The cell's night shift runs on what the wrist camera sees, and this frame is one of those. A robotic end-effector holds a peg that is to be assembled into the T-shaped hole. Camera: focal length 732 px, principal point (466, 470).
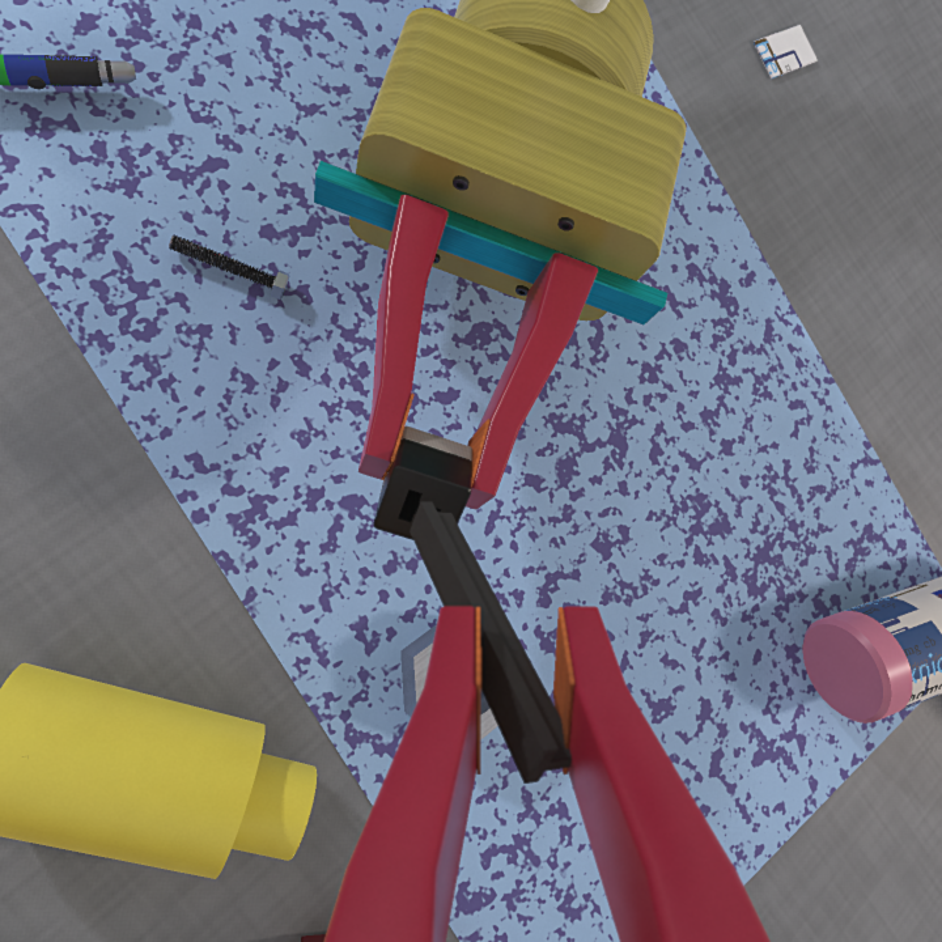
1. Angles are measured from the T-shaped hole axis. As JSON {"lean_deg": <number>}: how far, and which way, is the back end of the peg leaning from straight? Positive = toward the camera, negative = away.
{"lean_deg": -4}
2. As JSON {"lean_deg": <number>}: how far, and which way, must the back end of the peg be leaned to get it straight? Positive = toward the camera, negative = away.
{"lean_deg": 4}
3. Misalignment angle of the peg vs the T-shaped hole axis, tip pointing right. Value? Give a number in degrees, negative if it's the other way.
-23
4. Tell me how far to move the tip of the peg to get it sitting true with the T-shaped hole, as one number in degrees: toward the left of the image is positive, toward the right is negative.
-23°
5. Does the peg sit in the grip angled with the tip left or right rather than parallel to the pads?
Left
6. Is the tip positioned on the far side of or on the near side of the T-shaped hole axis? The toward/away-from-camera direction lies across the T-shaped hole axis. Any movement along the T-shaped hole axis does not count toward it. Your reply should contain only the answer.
Near side
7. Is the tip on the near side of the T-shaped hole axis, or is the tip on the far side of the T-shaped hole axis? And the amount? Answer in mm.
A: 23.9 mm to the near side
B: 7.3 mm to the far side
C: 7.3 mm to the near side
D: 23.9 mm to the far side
C
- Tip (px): (432, 516)
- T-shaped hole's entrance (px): (421, 509)
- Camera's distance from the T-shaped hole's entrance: 20.4 cm
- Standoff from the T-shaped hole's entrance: 13.0 mm
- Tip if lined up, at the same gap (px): (417, 537)
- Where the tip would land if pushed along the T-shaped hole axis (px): (435, 489)
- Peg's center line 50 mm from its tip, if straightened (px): (415, 659)
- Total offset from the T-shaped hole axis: 8.0 mm
